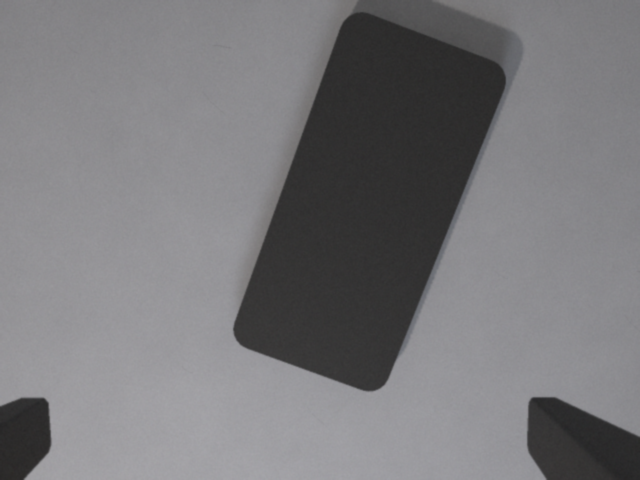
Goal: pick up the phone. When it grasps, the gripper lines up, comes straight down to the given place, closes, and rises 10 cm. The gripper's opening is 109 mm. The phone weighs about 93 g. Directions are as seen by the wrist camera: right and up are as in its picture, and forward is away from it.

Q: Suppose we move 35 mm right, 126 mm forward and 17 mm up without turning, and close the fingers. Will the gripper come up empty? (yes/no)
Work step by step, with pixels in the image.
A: Open fingertips: [262, 293] and [498, 292]
Their height above the table: 7 mm
Way in: a finger hits the phone at [261, 284].
Answer: yes

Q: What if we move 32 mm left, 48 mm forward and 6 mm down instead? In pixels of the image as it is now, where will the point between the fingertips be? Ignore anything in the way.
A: [195, 390]

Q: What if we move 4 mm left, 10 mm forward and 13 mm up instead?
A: [271, 356]
